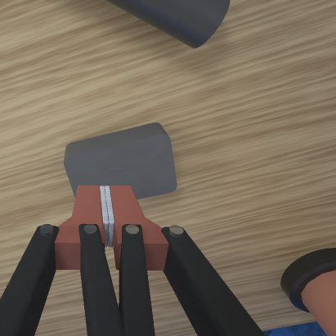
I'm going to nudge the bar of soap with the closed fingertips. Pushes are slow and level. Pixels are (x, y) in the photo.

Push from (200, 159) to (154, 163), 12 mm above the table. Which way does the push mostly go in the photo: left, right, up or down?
left

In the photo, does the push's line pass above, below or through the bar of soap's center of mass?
Through it

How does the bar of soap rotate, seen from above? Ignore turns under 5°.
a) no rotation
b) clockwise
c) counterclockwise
a
